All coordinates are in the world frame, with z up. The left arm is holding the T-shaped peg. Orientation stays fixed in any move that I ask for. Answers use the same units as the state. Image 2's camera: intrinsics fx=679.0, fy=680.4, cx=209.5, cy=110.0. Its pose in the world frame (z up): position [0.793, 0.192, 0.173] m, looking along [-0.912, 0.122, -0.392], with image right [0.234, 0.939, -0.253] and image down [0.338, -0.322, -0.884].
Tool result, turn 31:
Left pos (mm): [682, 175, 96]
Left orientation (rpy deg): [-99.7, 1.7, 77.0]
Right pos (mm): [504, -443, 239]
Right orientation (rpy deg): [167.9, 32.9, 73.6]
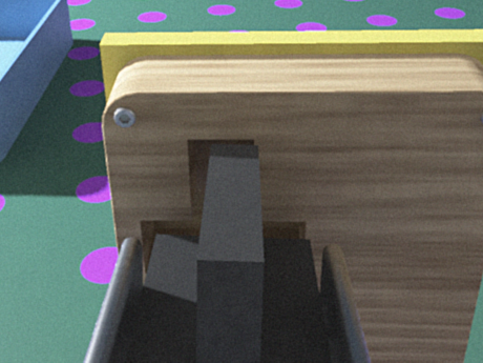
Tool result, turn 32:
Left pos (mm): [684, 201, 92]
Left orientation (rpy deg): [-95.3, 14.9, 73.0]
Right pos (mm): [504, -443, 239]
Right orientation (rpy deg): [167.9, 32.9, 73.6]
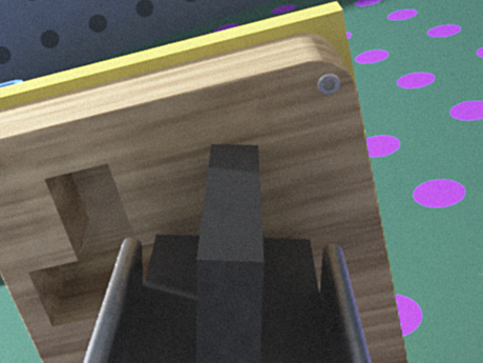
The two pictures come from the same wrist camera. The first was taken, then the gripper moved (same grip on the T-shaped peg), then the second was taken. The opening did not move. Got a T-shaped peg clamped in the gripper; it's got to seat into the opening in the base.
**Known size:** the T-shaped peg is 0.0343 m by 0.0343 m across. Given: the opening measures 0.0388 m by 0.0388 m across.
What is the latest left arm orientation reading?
[-95.3, 14.9, 73.0]
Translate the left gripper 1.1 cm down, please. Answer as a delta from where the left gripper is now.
[0, 0, -11]
